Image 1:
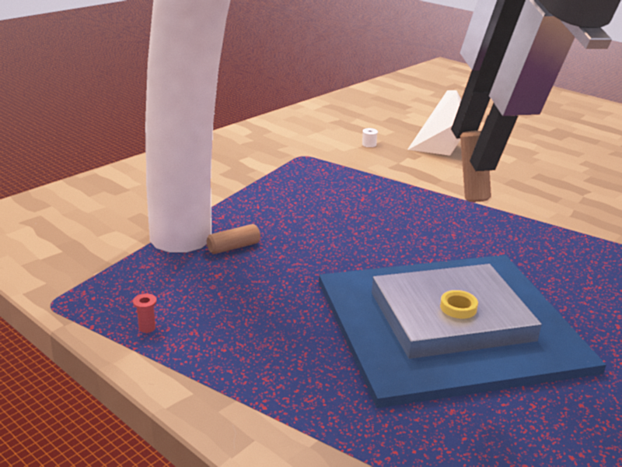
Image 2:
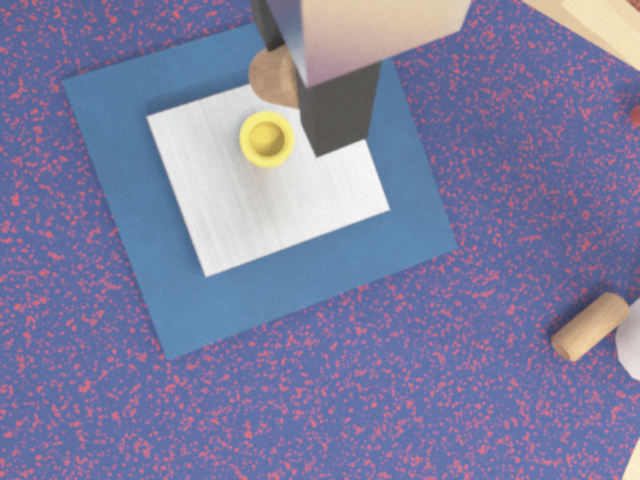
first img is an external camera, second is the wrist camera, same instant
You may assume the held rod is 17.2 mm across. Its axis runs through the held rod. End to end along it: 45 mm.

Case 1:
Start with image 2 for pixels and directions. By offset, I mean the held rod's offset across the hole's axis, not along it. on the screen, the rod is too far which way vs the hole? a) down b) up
b

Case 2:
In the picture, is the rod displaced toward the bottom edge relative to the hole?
No

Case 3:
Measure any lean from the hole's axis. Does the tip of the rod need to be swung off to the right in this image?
Yes.

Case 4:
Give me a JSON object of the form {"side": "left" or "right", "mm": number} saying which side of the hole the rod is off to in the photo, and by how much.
{"side": "left", "mm": 1.2}

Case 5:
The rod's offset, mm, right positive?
-1.2 mm

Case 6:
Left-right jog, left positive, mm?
-1.2 mm

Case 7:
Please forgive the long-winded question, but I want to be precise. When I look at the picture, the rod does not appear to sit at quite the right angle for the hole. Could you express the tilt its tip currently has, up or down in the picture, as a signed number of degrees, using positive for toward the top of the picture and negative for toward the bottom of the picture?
+17°
